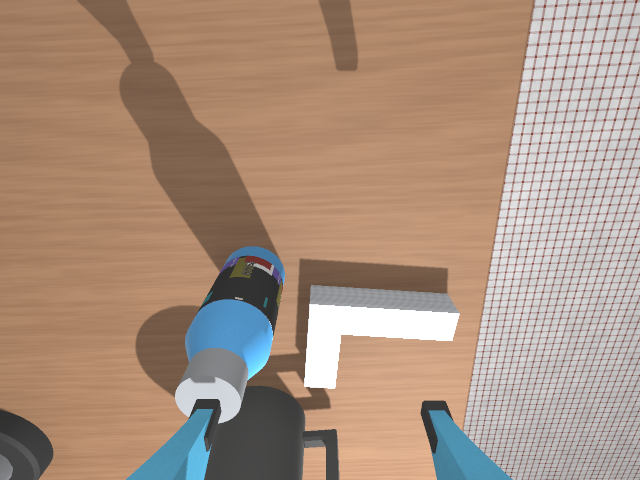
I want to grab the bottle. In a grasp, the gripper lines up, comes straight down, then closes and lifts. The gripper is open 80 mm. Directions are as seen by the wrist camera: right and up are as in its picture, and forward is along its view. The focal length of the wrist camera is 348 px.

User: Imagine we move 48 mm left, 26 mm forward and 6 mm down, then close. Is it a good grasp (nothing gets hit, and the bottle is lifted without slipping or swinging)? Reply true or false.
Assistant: true

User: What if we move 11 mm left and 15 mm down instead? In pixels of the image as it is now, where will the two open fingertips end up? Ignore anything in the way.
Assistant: [193, 442] and [393, 444]

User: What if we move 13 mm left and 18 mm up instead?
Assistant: [189, 359] and [389, 361]
